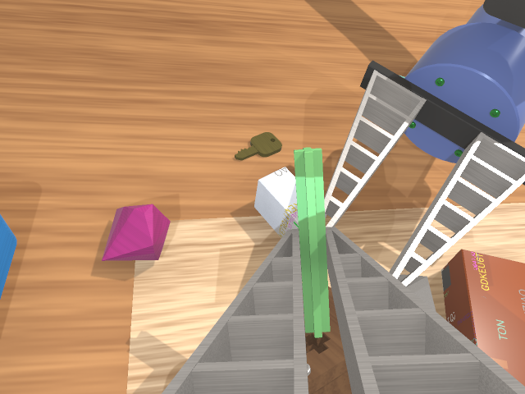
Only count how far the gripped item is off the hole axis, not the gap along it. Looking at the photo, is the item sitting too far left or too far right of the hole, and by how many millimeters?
Too far right, 2 mm

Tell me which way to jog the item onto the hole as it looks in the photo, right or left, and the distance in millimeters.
Left, 2 millimeters

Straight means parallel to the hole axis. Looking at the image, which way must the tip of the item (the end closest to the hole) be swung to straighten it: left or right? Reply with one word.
right

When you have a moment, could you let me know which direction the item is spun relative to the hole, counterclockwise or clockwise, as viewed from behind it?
Clockwise

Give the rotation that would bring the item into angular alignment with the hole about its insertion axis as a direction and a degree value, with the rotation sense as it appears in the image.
anticlockwise 31 deg

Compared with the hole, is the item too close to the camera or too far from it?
Too far

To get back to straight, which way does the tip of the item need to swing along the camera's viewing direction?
Away from the camera

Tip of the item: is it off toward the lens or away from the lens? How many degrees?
Toward the lens, 6°

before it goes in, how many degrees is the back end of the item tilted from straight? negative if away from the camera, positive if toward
-6°
